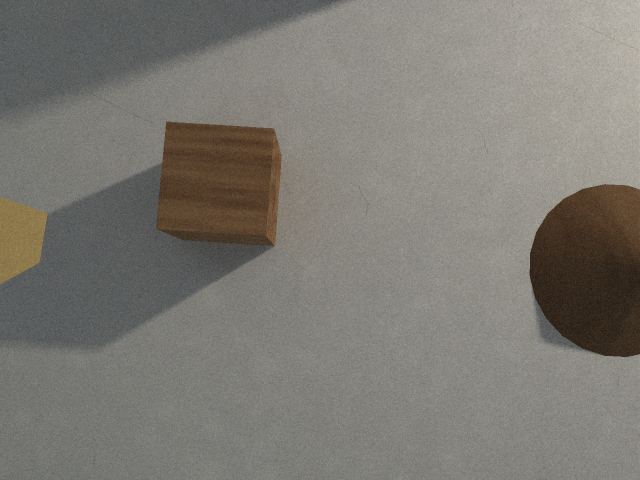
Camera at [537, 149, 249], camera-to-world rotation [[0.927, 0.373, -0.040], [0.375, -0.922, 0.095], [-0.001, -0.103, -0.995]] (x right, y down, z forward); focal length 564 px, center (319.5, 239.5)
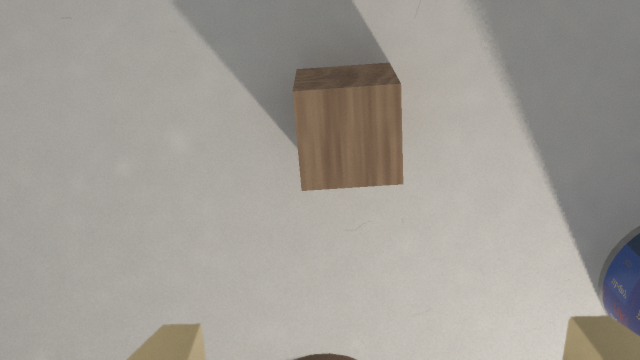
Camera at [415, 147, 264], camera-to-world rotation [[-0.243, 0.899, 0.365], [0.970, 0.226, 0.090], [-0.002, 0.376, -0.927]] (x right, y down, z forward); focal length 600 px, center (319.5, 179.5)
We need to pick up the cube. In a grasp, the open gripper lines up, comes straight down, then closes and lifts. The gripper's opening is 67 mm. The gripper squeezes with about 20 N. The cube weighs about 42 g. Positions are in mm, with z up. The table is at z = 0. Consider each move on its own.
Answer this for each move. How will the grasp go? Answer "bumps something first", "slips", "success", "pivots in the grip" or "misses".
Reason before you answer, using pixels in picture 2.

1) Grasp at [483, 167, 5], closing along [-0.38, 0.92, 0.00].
Open fingertips: [253, 118] and [402, 97]
Their height above the table: 5 mm
Way in: clear.
The fingers overlap it by 36 mm from their tips.
Width at the pads: 41 mm
Once gripped, the pads press on it head-on.
Weight: about 42 g
Center of mass: [347, 124], 4 mm horizontally from the middle of where it's gripped
The pads can hold that.
Answer: success

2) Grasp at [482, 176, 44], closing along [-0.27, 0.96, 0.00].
Open fingertips: [264, 140] and [439, 136]
Their height above the table: 44 mm
Way in: clear.
Between the pads: nothing. They close 3 mm short of it.
Answer: misses

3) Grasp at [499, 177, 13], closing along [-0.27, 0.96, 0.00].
Open fingertips: [264, 152] and [415, 148]
Their height above the table: 13 mm
Way in: clear.
The fingers overlap it by 28 mm from their tips.
Width at the pads: 41 mm
Once gripped, the pads press on it head-on.
Weight: about 42 g
Center of mass: [347, 124], 17 mm horizontally from the middle of where it's gripped
The pads can hold that.
Answer: success

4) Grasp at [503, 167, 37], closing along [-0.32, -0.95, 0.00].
Open fingertips: [245, 132] and [383, 215]
Their height above the table: 37 mm
Way in: clear.
The fingers overlap it by 4 mm from their tips.
They meet a corner or a slope.
That's too steep for friction to hold.
Answer: slips

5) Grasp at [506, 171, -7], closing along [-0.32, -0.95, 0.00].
Open fingertips: [262, 112] and [380, 184]
Their height above the table: -7 mm
Way in: a finger hits the table at [268, 105].
Answer: bumps something first

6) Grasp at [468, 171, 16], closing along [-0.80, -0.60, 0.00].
Open fingertips: [315, 5] and [375, 152]
Their height above the table: 16 mm
Way in: a finger hits the cube at [398, 178].
Answer: bumps something first

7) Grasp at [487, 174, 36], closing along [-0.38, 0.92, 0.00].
Open fingertips: [261, 153] and [427, 130]
Their height above the table: 36 mm
Way in: clear.
The fingers overlap it by 5 mm from their tips.
Width at the pads: 41 mm
Once gripped, the pads press on it head-on.
Weight: about 42 g
Center of mass: [347, 124], 3 mm horizontally from the middle of where it's gripped
The pads can hold that.
Answer: success

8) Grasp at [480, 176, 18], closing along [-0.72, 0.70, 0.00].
Open fingertips: [284, 153] and [420, 73]
Their height above the table: 18 mm
Way in: clear.
The fingers overlap it by 23 mm from their tips.
Width at the pads: 53 mm
Once gripped, the pads press on it about 5° from head-on.
Weight: about 42 g
Center of mass: [347, 124], 3 mm horizontally from the middle of where it's gripped
The pads can hold that.
Answer: success
